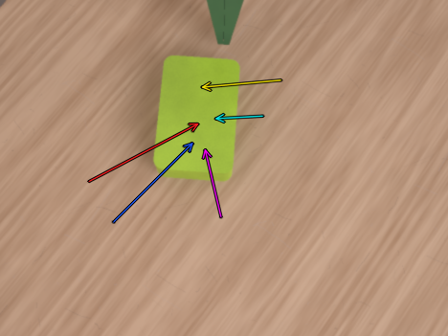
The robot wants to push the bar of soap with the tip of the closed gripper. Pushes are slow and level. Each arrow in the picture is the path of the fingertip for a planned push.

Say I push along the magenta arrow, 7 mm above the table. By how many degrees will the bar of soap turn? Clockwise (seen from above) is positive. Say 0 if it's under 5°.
0
